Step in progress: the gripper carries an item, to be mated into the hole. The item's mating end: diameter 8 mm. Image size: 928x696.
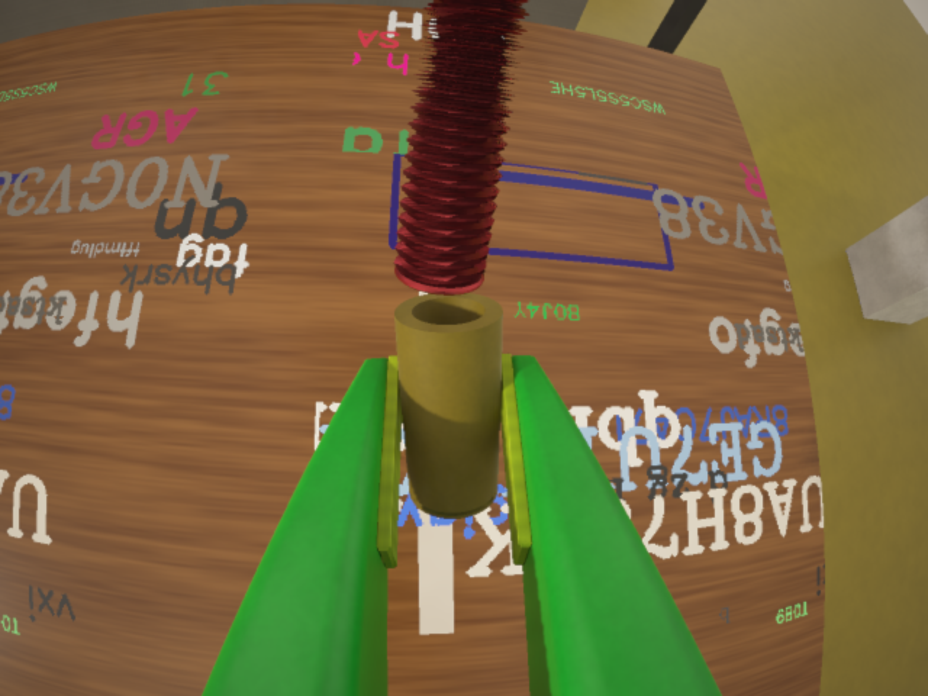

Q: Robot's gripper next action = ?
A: Tilt the item's tail end 8° left and 6° away from the camera, pivoting on its tip. Shift the item 0.0009 m right and 0.0193 m away from the camera. Then push it straight in.
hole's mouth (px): (448, 310)
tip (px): (438, 276)
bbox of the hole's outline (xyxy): [411, 297, 485, 325]
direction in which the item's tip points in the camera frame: [-0.14, 0.84, 0.52]
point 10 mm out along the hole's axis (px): (446, 233)
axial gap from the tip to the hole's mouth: 0.0109 m
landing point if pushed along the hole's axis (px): (442, 386)
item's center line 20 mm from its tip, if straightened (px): (433, 38)
